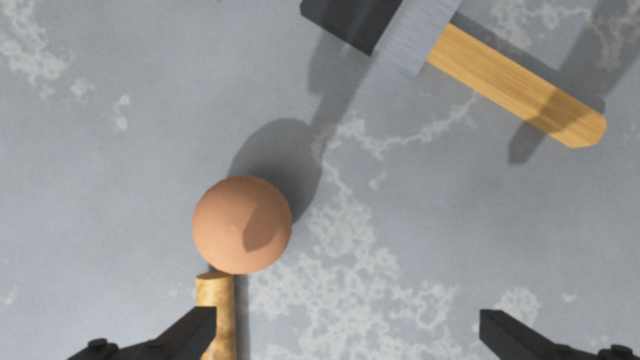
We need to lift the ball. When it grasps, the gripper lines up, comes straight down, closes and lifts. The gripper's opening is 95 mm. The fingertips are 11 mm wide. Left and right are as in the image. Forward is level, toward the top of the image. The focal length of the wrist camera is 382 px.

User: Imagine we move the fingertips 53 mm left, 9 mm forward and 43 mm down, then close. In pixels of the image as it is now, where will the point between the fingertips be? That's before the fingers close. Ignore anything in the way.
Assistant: [229, 270]

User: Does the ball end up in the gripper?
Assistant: No.
